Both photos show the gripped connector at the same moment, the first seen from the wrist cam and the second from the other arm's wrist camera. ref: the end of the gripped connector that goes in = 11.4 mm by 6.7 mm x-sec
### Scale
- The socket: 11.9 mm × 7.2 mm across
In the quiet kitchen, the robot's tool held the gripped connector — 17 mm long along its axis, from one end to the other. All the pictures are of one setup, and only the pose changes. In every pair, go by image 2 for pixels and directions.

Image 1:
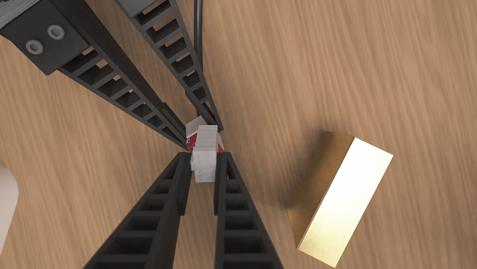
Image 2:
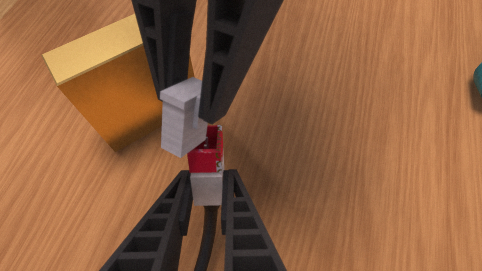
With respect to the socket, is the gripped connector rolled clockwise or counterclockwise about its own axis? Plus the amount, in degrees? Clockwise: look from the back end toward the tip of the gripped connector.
Clockwise, 30°
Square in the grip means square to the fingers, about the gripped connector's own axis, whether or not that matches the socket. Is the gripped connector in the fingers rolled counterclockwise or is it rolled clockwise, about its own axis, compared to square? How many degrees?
0°
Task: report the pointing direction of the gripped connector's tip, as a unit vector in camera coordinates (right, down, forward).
[-0.17, 0.82, 0.55]

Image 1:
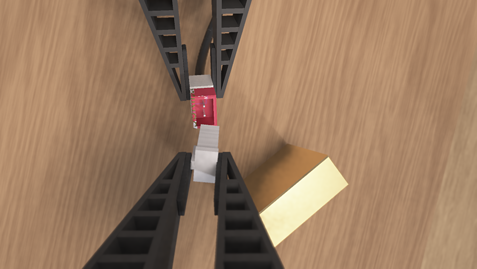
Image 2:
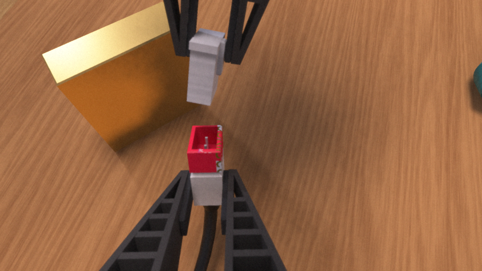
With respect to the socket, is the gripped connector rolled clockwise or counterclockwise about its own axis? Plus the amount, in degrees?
Clockwise, 7°
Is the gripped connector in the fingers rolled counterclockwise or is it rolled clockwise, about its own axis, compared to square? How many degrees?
Clockwise, 7°
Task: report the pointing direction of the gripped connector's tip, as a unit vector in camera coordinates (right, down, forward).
[-0.16, 0.82, 0.55]
